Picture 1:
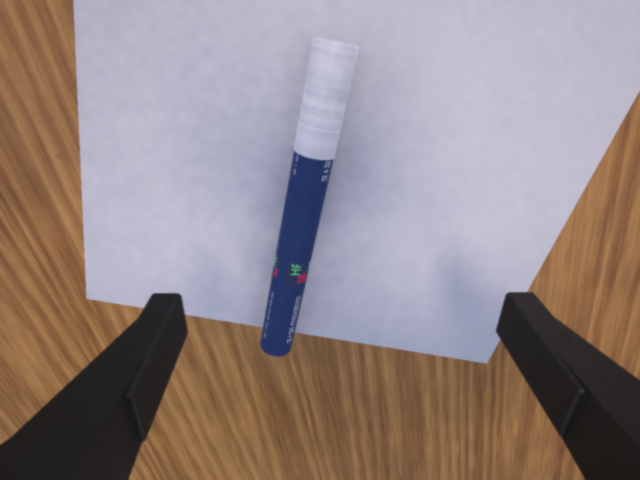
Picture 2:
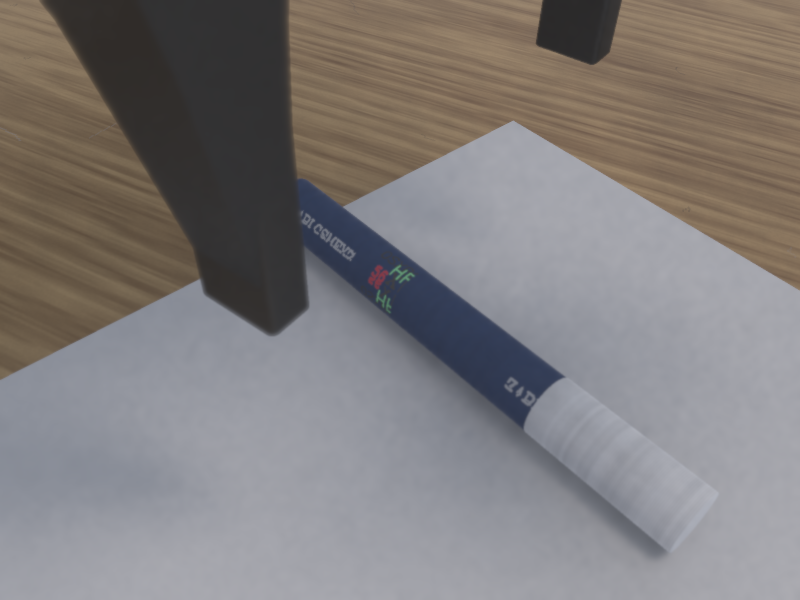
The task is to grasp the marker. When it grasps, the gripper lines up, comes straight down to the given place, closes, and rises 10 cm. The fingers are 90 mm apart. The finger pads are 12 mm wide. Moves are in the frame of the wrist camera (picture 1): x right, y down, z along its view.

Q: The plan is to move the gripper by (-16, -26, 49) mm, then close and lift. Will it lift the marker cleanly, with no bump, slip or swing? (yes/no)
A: no
